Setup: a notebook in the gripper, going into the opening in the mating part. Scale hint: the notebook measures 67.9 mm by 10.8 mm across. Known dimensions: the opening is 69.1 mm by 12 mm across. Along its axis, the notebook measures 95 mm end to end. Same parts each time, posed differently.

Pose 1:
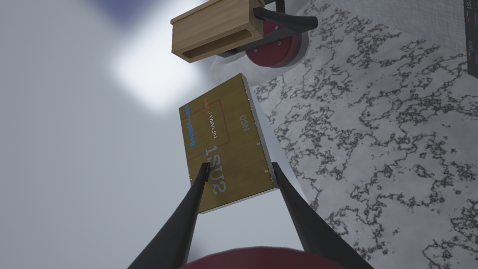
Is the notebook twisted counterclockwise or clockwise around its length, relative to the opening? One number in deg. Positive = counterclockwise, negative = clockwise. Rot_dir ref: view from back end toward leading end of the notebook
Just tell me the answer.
-2.6
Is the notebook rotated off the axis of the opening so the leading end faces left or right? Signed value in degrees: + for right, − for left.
-11.1
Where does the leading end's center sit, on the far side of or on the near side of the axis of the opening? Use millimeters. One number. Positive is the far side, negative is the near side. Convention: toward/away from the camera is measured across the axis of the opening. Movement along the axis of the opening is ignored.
9.7
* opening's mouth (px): (215, 45)

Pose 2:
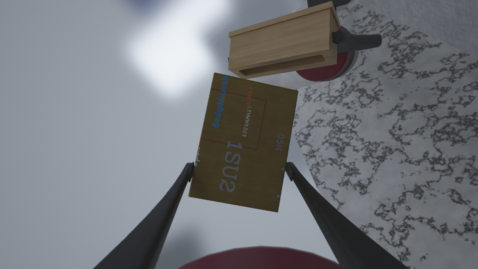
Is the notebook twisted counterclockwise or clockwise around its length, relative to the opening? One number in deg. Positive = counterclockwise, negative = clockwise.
-38.9
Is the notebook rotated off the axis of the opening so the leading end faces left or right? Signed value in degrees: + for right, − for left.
6.6
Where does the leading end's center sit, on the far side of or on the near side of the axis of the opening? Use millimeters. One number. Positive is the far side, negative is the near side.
2.5
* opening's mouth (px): (278, 66)

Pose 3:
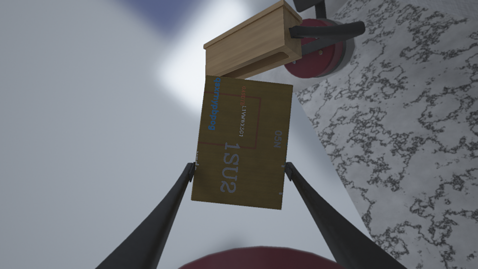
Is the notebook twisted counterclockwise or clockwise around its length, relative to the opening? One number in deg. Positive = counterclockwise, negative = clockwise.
-43.4
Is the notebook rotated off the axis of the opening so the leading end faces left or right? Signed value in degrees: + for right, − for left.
7.0
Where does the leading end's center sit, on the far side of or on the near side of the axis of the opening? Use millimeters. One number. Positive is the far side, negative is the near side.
-4.7
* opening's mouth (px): (249, 69)

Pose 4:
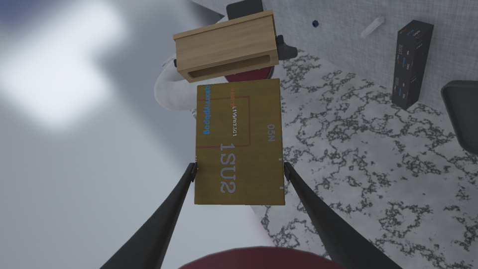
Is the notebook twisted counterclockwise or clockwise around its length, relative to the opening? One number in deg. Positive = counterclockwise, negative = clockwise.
-2.0
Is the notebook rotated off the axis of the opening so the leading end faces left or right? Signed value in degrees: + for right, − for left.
5.3
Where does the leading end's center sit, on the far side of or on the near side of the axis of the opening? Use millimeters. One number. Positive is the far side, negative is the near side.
1.3
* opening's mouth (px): (228, 67)

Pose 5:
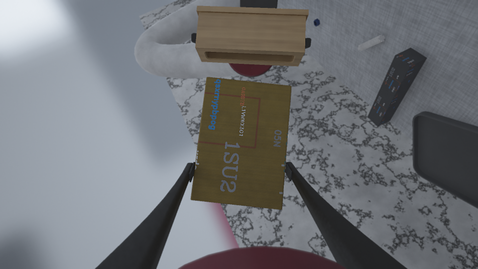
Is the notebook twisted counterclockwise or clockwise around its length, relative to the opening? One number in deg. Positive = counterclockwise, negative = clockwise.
-3.3
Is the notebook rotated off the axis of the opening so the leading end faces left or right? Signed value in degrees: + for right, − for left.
2.0
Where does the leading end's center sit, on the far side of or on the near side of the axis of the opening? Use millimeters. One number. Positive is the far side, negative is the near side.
6.6
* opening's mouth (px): (249, 57)

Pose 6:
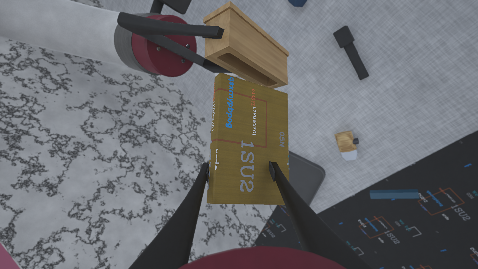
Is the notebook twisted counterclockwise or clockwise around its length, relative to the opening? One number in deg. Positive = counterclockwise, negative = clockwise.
19.1
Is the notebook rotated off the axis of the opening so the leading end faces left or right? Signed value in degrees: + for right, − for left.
1.4
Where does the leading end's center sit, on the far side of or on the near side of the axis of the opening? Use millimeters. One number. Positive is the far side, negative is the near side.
3.0
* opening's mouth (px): (250, 72)

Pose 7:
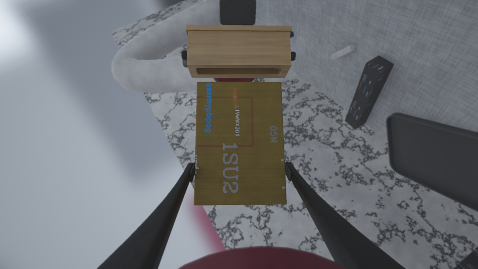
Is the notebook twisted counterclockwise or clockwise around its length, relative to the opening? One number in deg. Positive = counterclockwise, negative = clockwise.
0.0
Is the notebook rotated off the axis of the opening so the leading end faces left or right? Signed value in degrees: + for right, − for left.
0.0
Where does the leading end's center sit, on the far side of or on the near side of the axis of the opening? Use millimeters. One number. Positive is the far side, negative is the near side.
0.0
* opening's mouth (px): (239, 71)

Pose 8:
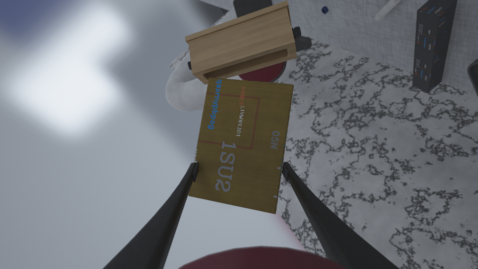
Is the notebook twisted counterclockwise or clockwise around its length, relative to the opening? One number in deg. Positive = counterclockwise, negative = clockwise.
-4.5
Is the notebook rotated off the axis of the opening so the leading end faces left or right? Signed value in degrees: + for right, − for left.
19.0
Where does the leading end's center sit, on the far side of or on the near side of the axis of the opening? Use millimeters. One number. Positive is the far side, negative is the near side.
2.0
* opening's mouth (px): (245, 65)
